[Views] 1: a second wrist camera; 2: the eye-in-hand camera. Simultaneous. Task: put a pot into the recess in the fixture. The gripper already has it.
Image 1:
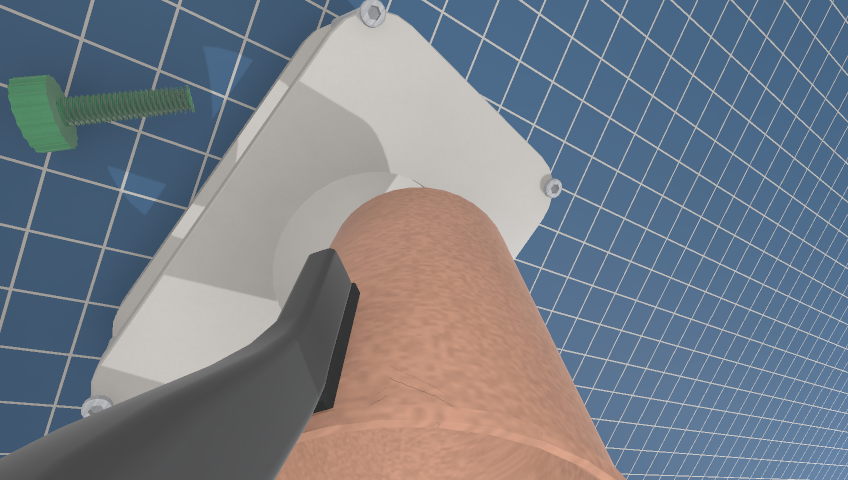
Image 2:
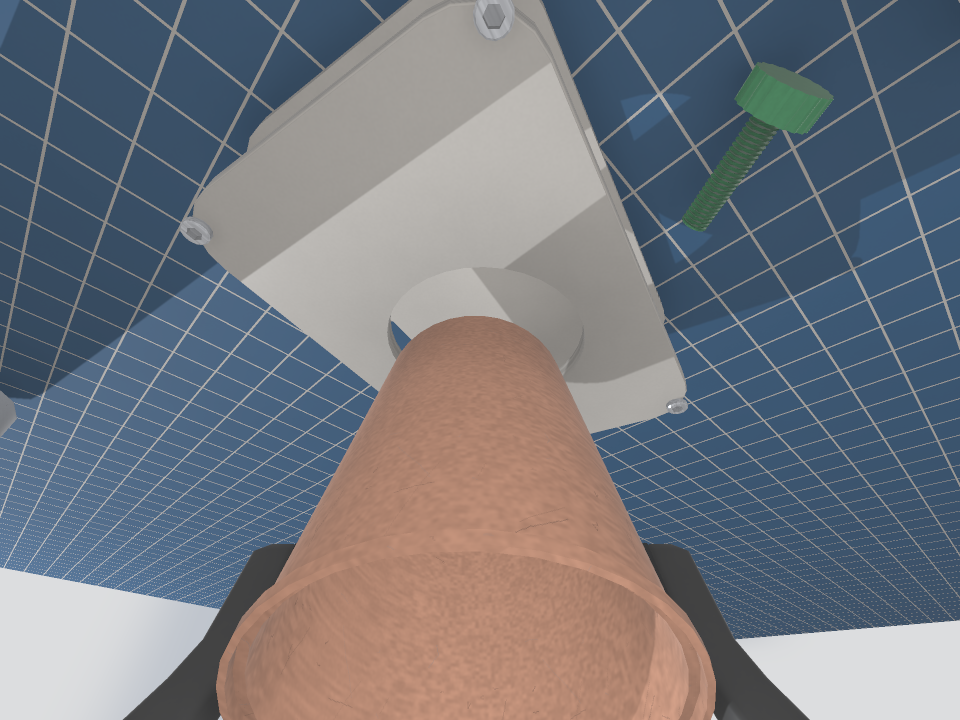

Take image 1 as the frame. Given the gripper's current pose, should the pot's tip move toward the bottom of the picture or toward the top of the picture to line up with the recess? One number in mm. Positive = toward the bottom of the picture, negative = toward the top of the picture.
1.1

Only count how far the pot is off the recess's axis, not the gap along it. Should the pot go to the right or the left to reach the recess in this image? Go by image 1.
The left

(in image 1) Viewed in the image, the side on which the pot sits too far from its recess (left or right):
Right

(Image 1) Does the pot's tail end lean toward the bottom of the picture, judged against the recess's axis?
yes

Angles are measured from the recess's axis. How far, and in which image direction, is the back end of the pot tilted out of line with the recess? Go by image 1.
24° to the left

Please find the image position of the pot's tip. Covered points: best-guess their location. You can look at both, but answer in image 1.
(418, 273)

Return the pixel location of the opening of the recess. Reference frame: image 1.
(372, 267)

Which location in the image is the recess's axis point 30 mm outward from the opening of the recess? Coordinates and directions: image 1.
(410, 309)

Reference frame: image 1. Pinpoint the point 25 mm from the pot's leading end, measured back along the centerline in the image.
(417, 323)

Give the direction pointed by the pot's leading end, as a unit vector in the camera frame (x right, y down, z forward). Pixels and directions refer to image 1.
[0.00, -0.43, 0.90]

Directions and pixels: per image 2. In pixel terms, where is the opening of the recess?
(485, 346)

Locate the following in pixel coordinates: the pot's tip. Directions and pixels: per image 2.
(475, 398)

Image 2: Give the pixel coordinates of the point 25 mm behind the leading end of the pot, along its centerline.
(474, 447)

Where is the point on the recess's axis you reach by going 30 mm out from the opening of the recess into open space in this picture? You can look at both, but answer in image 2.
(480, 431)

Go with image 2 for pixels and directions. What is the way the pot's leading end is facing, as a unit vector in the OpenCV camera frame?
[0.00, -0.43, 0.90]

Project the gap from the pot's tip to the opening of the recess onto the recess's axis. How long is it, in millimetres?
12.5 mm

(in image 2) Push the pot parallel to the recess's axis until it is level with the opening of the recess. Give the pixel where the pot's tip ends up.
(477, 366)

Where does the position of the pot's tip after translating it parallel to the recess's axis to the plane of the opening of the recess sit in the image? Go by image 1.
(402, 258)
